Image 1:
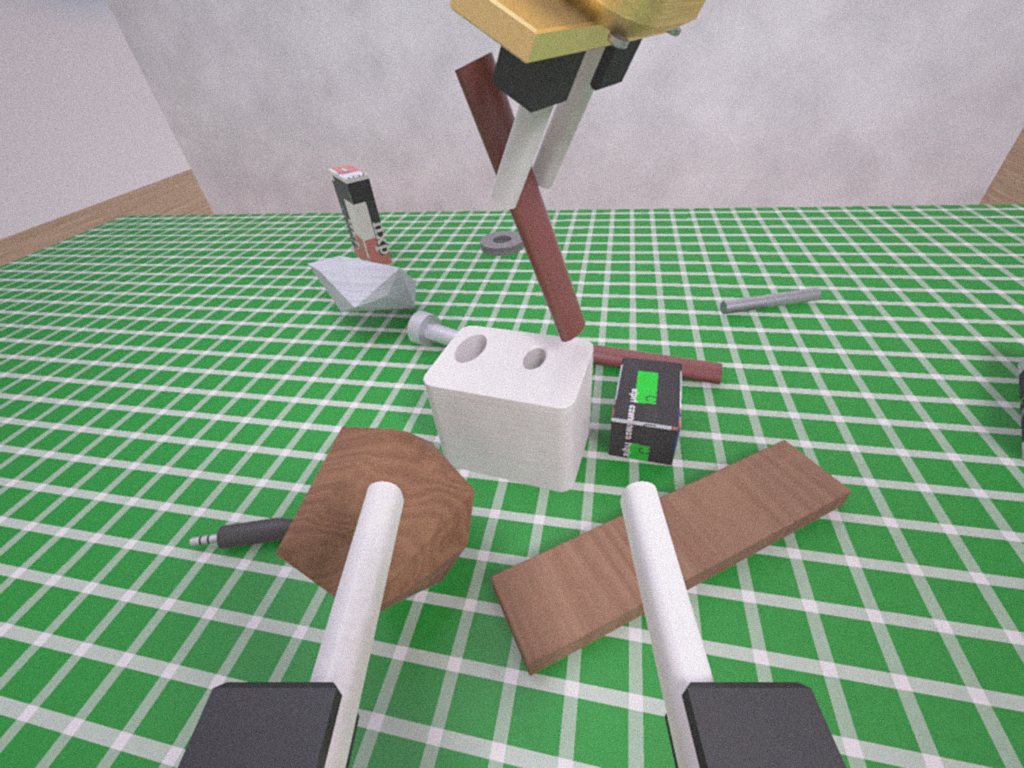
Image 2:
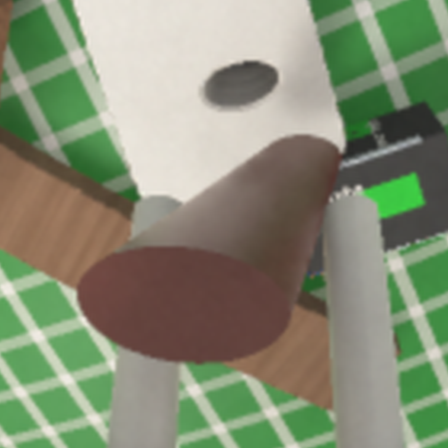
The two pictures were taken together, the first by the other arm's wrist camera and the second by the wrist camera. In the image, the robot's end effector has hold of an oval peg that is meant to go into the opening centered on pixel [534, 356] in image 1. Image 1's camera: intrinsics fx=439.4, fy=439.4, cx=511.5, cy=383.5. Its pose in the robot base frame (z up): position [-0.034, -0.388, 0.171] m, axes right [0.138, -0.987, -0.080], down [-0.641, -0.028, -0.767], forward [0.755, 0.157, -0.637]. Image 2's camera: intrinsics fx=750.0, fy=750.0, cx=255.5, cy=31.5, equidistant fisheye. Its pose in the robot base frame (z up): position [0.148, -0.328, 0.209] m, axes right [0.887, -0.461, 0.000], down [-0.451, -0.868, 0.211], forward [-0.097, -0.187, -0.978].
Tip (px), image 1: (573, 330)
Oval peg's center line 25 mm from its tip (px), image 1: (554, 281)
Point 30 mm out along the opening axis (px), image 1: (530, 297)
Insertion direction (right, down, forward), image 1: [0.08, 0.77, 0.64]
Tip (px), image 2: (303, 156)
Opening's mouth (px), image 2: (240, 85)
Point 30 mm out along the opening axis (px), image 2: (237, 132)
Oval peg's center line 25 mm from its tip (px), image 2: (290, 172)
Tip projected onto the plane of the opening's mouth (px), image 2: (300, 139)
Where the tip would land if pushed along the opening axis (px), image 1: (572, 349)
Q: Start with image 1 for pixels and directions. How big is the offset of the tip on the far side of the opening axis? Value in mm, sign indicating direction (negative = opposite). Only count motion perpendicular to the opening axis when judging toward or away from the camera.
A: 4.5
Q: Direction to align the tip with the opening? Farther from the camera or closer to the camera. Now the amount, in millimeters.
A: 4.5 mm closer
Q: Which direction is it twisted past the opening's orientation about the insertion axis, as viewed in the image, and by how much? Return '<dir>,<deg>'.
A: clockwise,16
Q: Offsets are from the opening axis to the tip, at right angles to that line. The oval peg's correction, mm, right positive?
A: -17.3 mm
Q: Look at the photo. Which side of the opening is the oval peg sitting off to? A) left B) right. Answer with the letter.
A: B
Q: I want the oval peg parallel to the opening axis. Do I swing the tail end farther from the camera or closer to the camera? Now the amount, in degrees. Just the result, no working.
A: 1° closer
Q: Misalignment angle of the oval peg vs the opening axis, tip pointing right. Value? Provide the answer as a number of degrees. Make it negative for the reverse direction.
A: 18
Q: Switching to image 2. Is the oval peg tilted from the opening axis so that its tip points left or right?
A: Right
